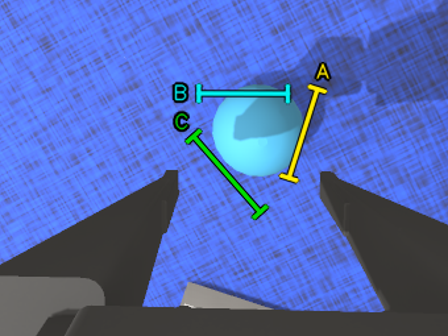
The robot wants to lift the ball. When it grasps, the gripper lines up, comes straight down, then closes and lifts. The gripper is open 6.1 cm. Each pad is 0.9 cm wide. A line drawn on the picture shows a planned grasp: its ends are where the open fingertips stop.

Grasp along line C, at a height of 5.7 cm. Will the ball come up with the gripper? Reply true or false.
false
